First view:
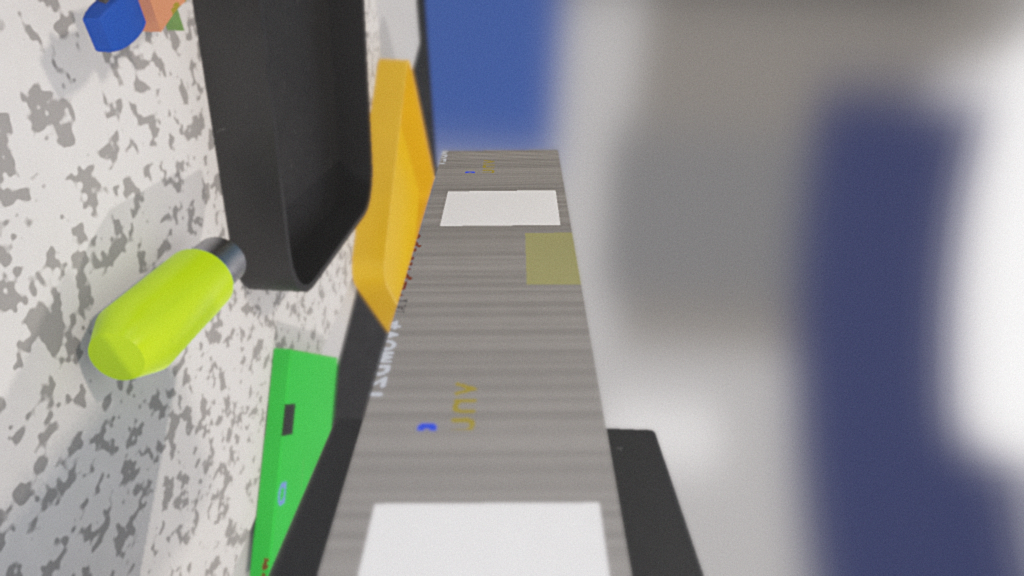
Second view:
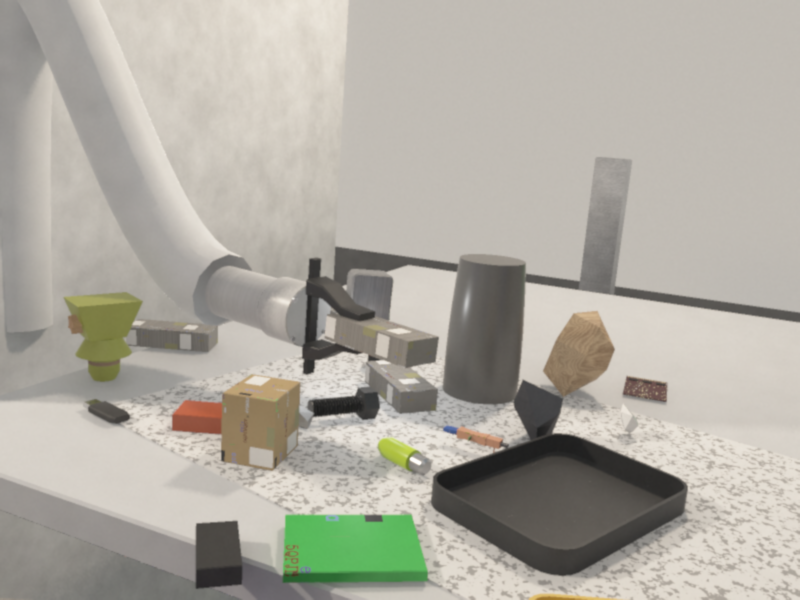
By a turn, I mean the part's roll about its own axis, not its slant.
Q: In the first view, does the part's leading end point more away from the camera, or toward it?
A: Away
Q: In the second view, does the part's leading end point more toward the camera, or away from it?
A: Toward
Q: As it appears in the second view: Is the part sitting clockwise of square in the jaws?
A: Yes
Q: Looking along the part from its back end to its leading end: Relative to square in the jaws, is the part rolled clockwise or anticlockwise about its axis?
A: Anticlockwise
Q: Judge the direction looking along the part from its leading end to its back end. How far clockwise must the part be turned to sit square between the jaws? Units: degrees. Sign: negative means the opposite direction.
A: -3
